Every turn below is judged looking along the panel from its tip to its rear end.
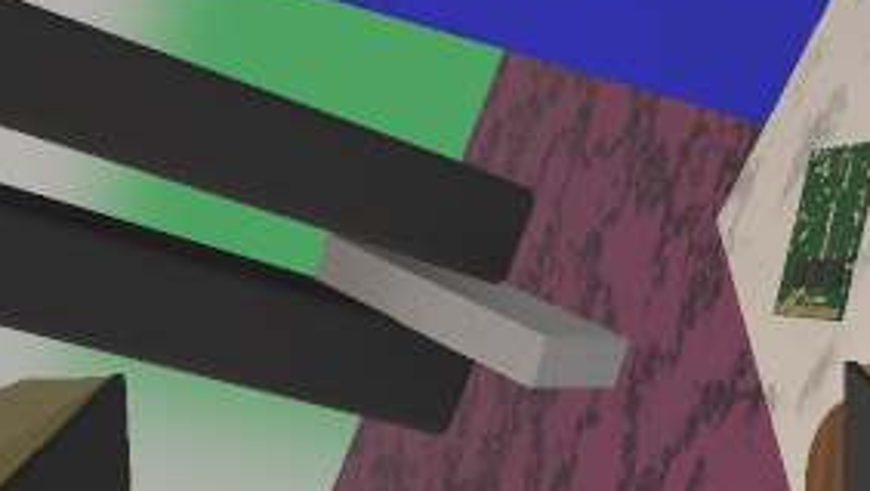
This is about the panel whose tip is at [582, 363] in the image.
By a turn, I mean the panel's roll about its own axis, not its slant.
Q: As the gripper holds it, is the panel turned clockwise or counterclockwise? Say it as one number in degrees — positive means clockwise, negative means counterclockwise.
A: -7

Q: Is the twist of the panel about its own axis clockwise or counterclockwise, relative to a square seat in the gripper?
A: counterclockwise

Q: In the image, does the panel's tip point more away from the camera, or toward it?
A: toward
